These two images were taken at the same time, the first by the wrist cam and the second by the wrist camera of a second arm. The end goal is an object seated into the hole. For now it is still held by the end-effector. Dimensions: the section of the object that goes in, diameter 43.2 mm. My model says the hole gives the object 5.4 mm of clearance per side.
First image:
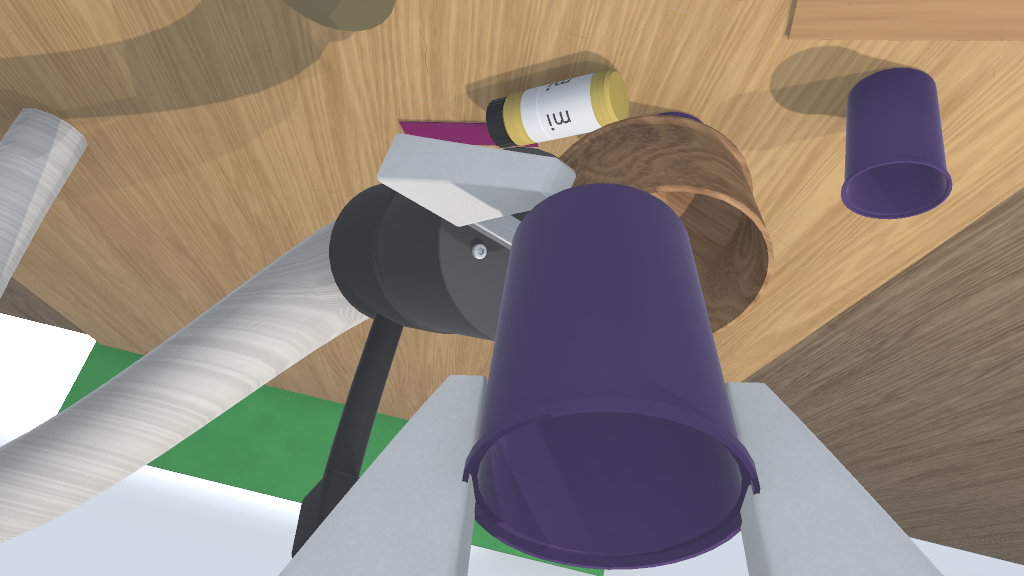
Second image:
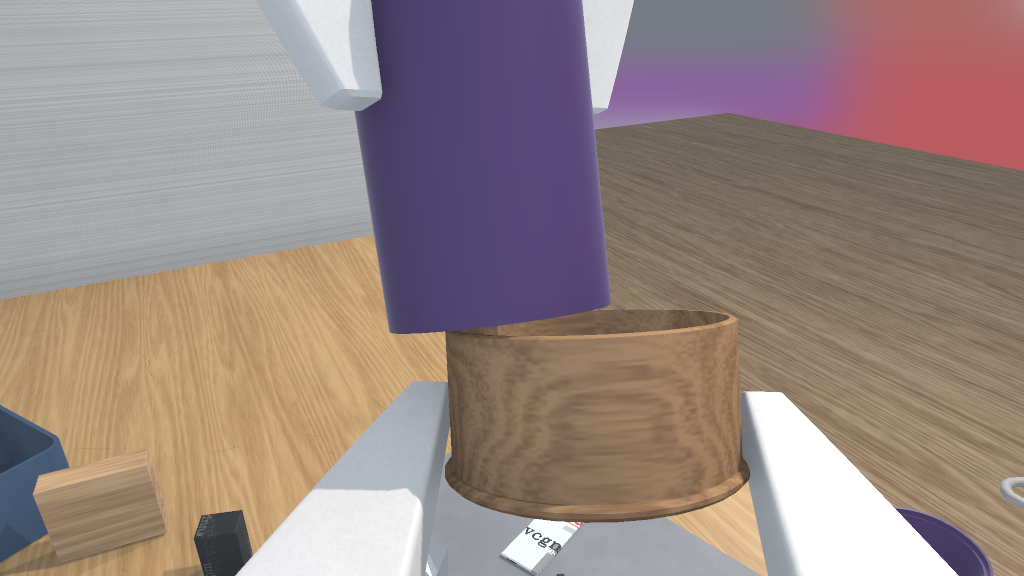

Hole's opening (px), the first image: (657, 279)
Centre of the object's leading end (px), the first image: (599, 259)
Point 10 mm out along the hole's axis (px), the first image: (662, 307)
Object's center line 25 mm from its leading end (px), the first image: (601, 332)
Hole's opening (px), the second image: (587, 320)
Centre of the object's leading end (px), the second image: (500, 316)
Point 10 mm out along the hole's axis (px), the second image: (585, 270)
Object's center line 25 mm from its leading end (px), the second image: (484, 189)
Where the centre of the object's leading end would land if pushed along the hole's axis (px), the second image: (501, 325)
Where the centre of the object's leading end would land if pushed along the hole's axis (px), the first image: (598, 254)
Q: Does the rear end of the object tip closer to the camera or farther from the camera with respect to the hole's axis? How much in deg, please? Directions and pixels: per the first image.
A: 3.5 degrees closer
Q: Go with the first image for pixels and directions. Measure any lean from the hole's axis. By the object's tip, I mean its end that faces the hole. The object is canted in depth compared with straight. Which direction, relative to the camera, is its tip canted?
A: Away from the camera
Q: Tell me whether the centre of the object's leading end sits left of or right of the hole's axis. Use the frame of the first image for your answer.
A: Left
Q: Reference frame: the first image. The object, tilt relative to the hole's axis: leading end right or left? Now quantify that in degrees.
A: 2.6 degrees right
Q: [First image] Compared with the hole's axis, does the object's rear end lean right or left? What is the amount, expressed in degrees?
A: 2.6 degrees left
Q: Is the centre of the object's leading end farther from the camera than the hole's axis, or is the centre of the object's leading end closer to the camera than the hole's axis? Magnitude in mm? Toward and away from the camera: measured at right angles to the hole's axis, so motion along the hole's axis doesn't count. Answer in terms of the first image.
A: 11.3 mm closer
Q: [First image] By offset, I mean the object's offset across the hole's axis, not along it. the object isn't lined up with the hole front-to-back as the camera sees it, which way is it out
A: forward, toward the camera
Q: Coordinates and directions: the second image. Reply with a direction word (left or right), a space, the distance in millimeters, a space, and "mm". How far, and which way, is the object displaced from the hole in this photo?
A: left 17.1 mm
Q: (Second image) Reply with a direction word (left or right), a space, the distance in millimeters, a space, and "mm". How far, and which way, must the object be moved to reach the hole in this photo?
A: right 17.1 mm
